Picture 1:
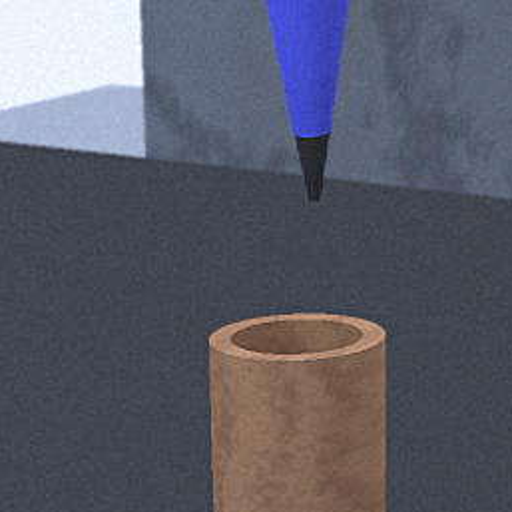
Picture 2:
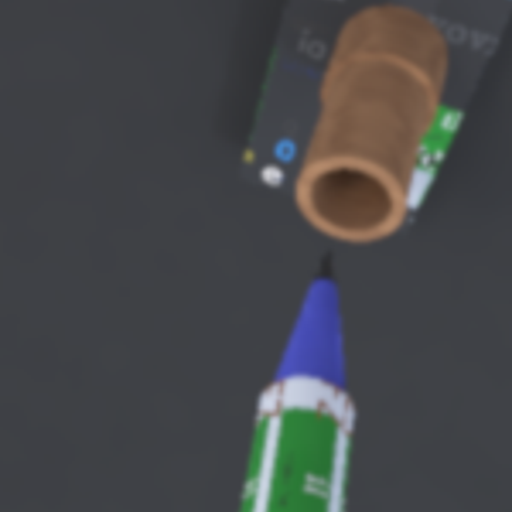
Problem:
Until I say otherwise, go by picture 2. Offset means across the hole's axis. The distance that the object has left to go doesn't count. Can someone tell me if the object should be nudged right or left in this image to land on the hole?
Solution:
It should be nudged right.

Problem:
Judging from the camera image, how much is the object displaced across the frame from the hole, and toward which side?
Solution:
1 mm toward the left

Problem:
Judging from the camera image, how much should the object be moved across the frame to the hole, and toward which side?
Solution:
1 mm toward the right

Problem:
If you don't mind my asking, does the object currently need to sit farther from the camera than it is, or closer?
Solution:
farther

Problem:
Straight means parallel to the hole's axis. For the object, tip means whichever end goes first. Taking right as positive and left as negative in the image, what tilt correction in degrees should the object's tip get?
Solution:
5.8°

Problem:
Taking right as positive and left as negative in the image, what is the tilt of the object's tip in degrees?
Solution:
-5.8°
